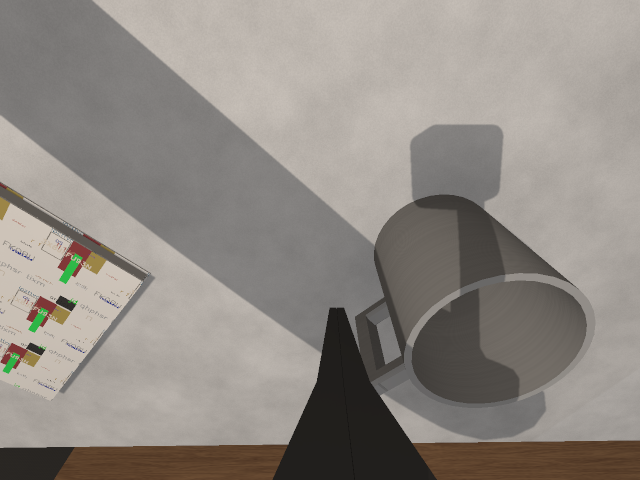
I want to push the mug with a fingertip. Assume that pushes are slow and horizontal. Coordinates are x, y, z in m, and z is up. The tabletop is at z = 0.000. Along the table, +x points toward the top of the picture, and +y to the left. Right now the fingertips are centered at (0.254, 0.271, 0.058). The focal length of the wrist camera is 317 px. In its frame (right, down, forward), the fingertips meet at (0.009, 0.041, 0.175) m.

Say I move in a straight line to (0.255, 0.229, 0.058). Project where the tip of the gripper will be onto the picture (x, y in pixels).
(412, 312)

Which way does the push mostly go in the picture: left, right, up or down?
right

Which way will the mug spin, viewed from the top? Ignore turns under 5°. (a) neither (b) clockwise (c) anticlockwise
a

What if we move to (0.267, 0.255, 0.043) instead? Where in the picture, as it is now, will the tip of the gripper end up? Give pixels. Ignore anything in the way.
(364, 278)

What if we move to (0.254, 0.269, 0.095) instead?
(346, 369)

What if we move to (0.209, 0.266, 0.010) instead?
(339, 316)

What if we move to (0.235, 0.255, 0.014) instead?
(355, 292)

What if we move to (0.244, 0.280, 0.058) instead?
(320, 328)

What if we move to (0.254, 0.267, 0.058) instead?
(344, 314)

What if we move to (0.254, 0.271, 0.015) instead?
(333, 270)
